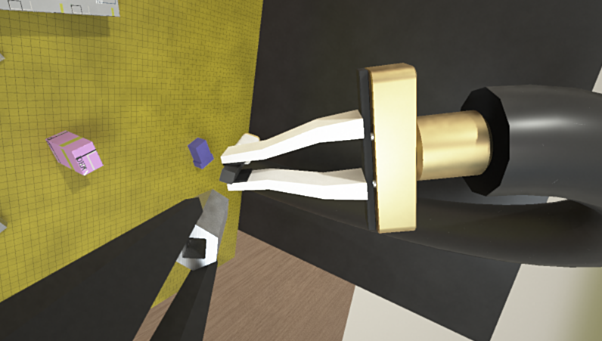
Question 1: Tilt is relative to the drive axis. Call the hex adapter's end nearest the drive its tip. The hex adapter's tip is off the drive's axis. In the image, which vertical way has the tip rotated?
Down
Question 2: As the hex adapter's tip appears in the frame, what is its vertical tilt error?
Tip tilted down
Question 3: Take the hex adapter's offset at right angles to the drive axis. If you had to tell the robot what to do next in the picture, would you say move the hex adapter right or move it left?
I'd say move it left.
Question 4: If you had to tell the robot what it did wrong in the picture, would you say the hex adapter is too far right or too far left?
I'd say it's too far right.
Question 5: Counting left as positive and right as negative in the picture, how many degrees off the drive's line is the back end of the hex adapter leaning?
-10°
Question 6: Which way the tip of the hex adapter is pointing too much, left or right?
It points too much to the left.
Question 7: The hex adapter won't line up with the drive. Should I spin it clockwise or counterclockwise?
Spin it 11° clockwise.
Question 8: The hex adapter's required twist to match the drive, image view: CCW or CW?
CW
